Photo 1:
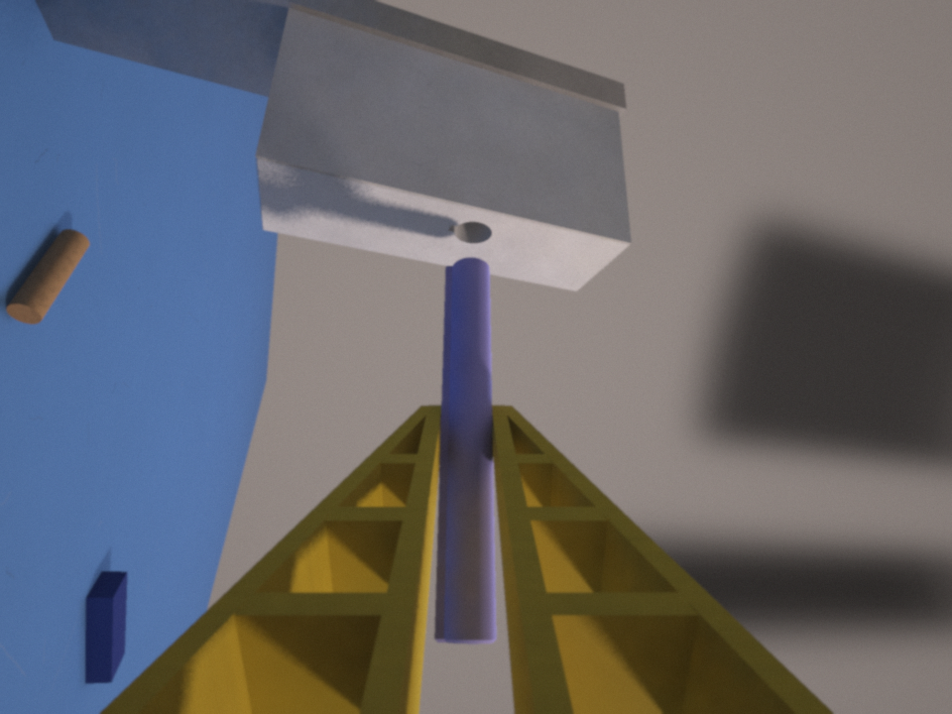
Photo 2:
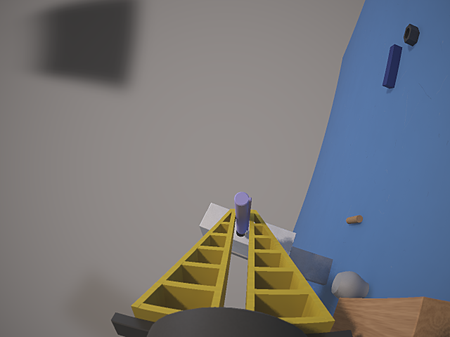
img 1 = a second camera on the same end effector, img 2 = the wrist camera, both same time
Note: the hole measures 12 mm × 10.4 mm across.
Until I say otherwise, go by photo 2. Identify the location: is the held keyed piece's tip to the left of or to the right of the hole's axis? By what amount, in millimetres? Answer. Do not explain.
0 mm
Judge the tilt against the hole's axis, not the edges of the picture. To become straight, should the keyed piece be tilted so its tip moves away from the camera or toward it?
It should be tilted so its tip moves toward the camera.
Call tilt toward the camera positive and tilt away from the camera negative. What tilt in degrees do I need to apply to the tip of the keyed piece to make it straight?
+6°
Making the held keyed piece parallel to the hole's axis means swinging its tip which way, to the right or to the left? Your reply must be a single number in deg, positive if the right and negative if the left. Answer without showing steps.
-1
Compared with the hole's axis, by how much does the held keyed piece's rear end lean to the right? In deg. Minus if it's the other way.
-1
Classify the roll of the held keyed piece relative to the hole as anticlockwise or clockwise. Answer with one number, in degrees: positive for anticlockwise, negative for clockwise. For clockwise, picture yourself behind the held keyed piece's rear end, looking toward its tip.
18
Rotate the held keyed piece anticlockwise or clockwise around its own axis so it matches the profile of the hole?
clockwise
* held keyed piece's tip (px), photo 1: [470, 267]
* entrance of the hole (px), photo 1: [473, 232]
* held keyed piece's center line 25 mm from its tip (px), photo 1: [470, 350]
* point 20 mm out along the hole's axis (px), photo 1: [470, 297]
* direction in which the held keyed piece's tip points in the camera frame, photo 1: [0.01, -0.89, 0.45]
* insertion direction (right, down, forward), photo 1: [0.03, -0.93, 0.36]
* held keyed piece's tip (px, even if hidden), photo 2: [241, 229]
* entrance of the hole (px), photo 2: [241, 232]
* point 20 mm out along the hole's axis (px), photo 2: [241, 225]
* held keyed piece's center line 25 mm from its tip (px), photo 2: [241, 222]
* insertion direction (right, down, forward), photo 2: [0.03, 0.56, 0.83]
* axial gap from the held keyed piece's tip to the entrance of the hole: 11 mm
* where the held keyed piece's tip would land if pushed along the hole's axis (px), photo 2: [241, 232]
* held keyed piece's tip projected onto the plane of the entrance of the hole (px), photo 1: [471, 231]
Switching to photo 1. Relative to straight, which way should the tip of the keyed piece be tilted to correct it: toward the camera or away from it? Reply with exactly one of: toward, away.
toward
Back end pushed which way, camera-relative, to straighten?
Away from the camera.
